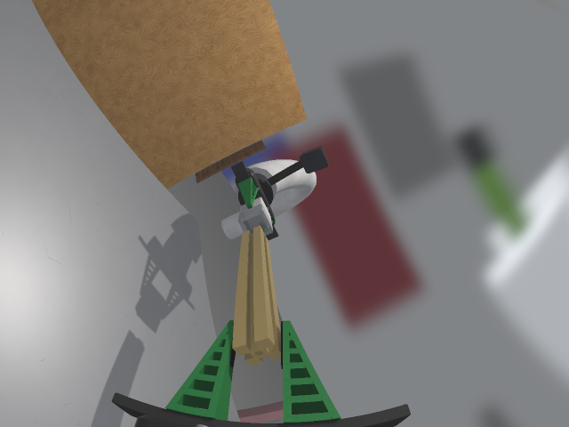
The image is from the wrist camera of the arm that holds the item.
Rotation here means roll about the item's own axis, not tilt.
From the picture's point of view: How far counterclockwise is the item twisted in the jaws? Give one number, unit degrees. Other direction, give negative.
21.1
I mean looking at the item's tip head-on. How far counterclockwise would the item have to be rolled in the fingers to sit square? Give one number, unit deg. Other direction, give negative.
21.1
